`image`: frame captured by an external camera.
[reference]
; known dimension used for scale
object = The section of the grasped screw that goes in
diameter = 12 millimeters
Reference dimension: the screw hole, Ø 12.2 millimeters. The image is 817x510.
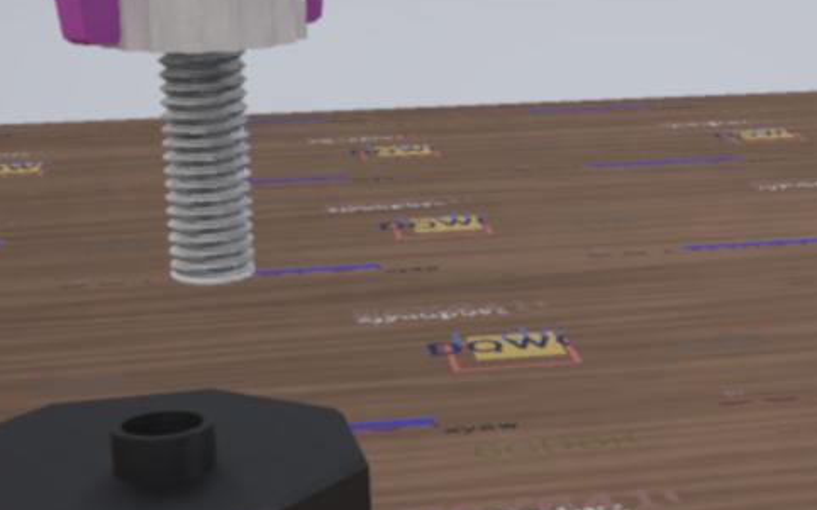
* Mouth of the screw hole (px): [162, 423]
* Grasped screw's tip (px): [213, 274]
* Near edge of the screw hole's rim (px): [162, 435]
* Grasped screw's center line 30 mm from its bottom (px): [201, 63]
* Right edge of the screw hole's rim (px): [203, 419]
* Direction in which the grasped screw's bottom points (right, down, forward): [-0.01, 0.97, 0.25]
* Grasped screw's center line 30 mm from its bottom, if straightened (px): [200, 62]

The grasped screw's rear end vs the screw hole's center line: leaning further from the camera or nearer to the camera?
Nearer

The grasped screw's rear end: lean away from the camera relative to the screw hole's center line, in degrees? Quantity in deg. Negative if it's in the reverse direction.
-2

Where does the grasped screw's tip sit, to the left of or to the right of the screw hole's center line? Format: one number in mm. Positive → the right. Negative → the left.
8.6

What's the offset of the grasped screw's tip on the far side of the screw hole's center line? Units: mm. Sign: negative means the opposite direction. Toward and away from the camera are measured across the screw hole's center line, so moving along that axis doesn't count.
-13.5

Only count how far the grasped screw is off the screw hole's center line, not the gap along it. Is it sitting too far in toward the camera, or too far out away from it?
Too far in toward the camera

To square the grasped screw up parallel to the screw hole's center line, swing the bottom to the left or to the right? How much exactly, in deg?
0 deg
